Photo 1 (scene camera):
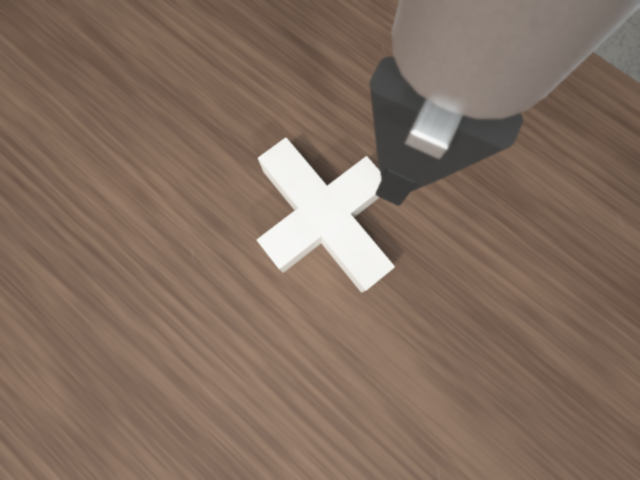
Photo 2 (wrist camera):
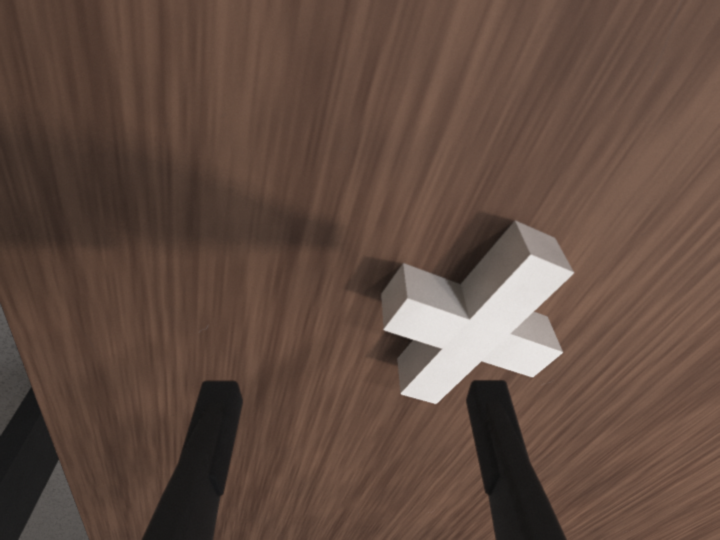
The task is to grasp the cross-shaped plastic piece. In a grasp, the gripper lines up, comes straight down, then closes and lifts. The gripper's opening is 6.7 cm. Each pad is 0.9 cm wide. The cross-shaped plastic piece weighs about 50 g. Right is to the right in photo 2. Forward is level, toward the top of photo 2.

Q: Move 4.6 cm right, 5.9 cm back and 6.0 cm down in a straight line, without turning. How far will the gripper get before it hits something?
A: About 6.6 cm
